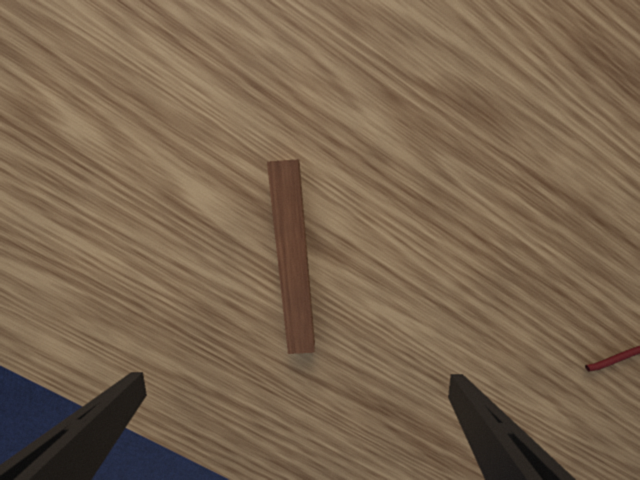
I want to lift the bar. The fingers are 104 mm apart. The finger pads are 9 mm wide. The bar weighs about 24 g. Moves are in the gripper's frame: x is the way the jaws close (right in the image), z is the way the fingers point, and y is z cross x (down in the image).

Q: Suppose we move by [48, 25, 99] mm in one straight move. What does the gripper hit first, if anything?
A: Nothing

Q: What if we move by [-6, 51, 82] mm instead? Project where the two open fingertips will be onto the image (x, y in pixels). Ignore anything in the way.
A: [220, 361] and [382, 362]

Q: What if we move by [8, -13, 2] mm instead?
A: [165, 347] and [473, 348]

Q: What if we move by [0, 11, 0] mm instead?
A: [149, 409] and [446, 411]
